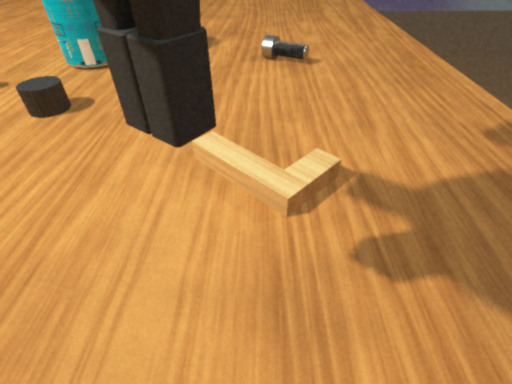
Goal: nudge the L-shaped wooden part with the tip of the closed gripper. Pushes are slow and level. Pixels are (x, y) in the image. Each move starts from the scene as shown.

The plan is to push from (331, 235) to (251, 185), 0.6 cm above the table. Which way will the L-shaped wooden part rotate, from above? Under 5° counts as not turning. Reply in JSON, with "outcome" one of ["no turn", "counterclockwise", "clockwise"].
{"outcome": "clockwise"}

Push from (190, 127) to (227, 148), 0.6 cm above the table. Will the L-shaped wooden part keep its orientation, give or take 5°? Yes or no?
Yes

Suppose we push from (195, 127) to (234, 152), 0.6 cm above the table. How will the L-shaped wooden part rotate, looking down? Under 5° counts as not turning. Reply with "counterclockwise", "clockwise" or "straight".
straight

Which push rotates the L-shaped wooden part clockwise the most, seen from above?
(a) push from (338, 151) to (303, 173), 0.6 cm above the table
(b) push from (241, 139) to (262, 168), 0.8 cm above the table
(a)

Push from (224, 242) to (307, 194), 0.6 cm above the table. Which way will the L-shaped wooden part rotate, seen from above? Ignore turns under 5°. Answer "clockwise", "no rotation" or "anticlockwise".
anticlockwise

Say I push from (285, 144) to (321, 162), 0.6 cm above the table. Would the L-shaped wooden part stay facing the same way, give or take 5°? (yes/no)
no

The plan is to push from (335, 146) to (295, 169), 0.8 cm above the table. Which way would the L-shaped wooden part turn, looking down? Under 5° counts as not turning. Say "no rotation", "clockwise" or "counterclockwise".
clockwise
